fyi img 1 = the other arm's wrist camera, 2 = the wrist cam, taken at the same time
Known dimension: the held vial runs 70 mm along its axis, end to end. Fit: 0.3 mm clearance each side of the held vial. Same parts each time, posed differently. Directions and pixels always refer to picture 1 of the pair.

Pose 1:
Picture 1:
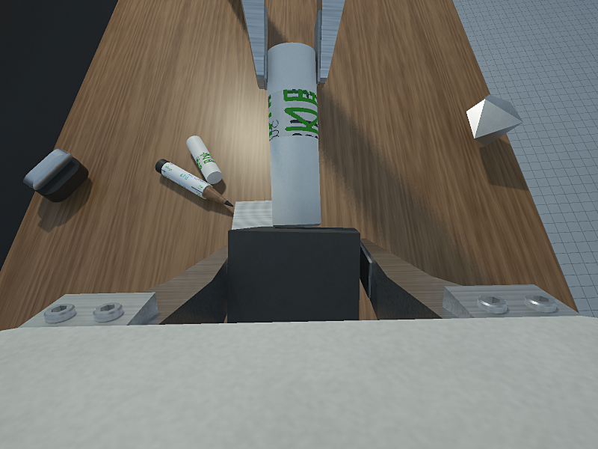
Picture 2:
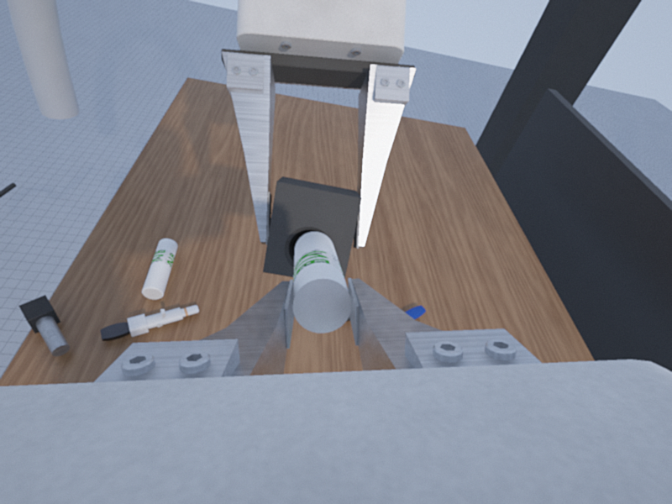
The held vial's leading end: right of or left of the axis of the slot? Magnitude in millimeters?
Left, 3.0 mm
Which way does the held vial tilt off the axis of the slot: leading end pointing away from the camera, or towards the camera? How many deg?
0 degrees
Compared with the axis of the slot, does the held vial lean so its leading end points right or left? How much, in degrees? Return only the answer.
Right, 3 degrees
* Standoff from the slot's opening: 0.6 mm

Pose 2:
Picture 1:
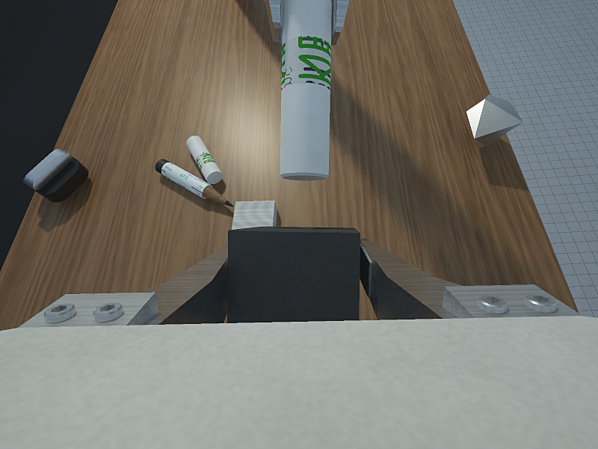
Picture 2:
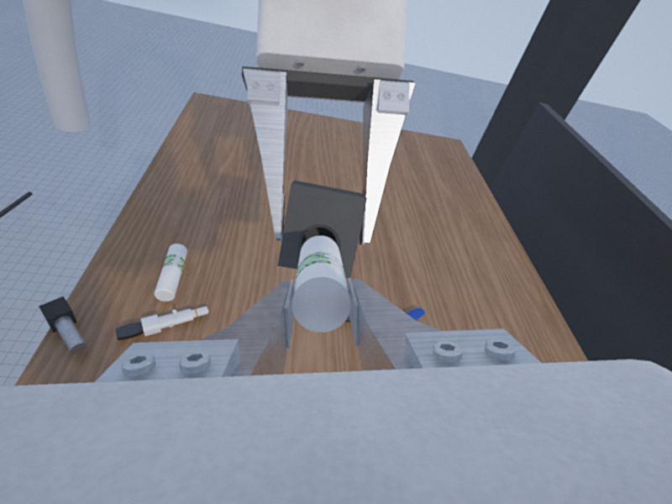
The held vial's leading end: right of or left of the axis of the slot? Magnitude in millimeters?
Left, 0.3 mm
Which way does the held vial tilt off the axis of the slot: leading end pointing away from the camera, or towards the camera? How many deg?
0 degrees
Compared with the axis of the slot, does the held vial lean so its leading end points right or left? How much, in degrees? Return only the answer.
0 degrees
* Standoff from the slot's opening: 20.6 mm

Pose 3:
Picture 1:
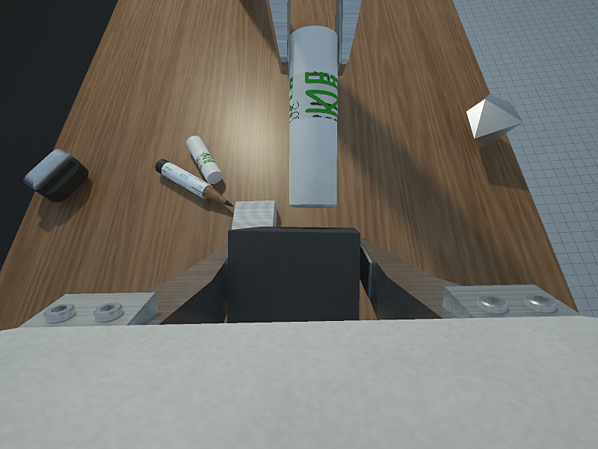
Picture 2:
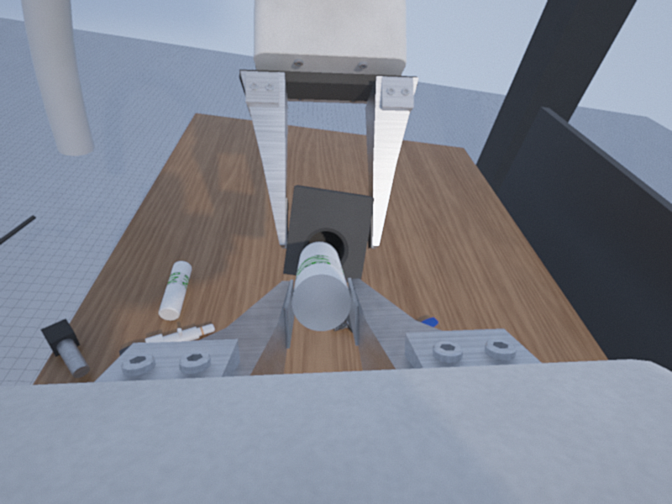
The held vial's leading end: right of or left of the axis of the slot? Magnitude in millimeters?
Right, 3.5 mm
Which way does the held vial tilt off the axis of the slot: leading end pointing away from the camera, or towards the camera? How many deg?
Away, 1 degree
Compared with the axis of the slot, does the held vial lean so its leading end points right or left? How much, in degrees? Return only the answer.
Right, 1 degree
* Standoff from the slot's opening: 8.7 mm

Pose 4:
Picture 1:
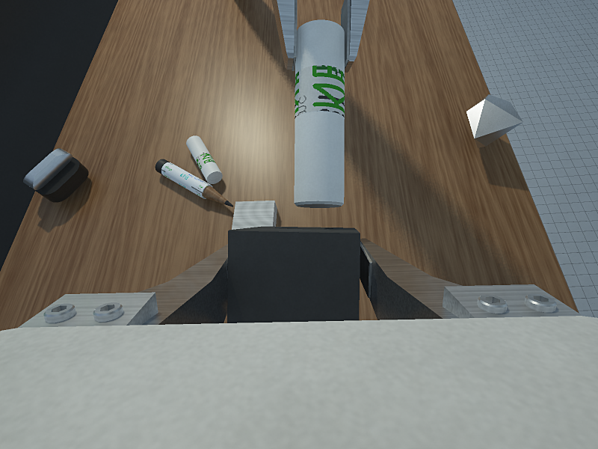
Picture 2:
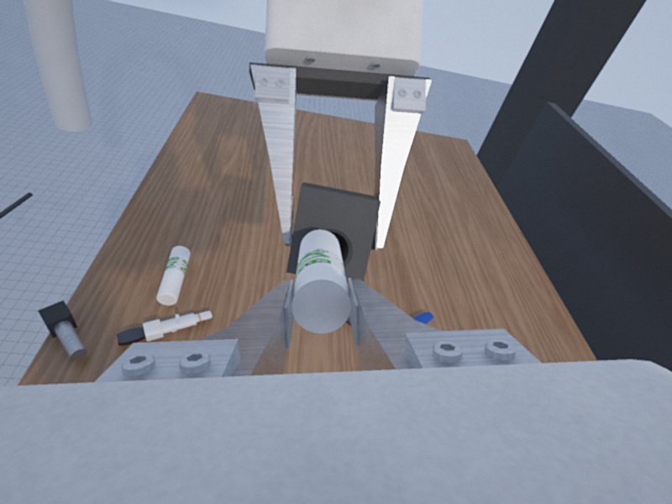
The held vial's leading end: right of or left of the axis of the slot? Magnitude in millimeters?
Right, 5.9 mm
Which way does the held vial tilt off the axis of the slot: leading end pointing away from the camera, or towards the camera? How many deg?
Towards, 3 degrees
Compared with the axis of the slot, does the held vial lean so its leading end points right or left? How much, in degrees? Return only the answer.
0 degrees
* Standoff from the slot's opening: 9.0 mm
